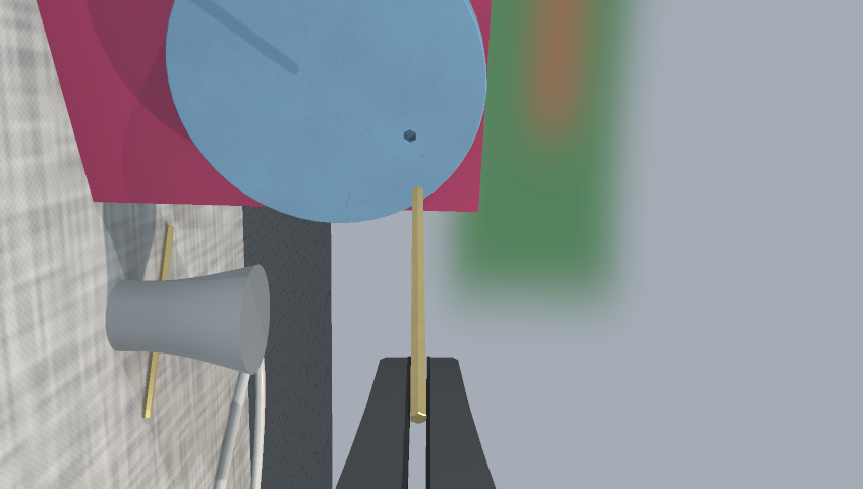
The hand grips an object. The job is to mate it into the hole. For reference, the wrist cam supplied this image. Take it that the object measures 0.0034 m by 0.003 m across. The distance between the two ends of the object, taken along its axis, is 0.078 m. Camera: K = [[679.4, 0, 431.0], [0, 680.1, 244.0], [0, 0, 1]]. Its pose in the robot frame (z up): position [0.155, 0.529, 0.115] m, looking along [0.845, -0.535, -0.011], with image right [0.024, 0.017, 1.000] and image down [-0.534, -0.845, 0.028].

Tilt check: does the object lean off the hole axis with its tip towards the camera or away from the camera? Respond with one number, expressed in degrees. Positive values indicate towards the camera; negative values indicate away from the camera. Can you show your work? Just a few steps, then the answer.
If it were straight, the object would be seen about 28° from end-on
It's seen about 32° from end-on
Its back end leans 32 - 28 = 4° away from the camera, so its tip points towards the camera
So: +4
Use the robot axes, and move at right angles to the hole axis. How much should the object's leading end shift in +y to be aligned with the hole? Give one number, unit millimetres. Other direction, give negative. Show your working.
Move right ≈ -4.0 mm, along [0.00, -0.09, 1.00]
Move away from the camera ≈ -8.4 mm, along [0.00, -1.00, -0.09]
y: -4.0 × -0.09 + -8.4 × -1.0 = 8.8 mm
So: +8.8
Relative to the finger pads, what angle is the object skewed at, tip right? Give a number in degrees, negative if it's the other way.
-1
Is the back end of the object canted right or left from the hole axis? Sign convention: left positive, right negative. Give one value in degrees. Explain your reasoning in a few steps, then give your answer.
Tip at [417, 191]
50 mm back along its center line: [418, 314]
If it were straight, that would be at [408, 300]
The difference has a component of 11.7 px right
At about 4.62 px/mm, that's 11.7 / 4.62 = 2.5 mm
Its back end leans asin(2.5 / 50) = 3° that way, so its tip points left
So: -3
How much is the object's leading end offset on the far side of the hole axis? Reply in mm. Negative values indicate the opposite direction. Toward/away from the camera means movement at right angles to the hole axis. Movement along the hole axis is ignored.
+8.4
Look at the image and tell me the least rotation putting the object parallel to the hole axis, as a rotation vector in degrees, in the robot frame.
[0, -2, -5]
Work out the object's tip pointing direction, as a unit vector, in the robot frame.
[1.00, 0.08, -0.04]
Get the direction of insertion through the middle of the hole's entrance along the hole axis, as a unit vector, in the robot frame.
[1.00, 0.00, 0.00]
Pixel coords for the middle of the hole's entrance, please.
[409, 136]
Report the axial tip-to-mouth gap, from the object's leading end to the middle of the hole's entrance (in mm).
17.4 mm
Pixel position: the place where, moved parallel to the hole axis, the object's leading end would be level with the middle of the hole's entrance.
[420, 164]
